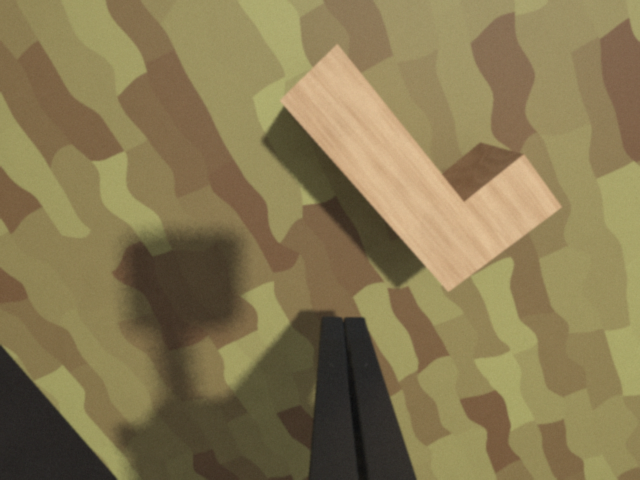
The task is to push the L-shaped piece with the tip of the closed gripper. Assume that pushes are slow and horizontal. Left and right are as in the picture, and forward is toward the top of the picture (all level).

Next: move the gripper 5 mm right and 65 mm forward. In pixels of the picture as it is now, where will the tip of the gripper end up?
[362, 148]

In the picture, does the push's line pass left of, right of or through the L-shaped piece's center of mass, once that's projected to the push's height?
Left of it

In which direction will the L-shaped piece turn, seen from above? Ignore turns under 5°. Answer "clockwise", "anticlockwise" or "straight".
clockwise

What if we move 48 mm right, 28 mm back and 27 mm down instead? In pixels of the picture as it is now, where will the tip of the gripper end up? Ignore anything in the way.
[448, 360]
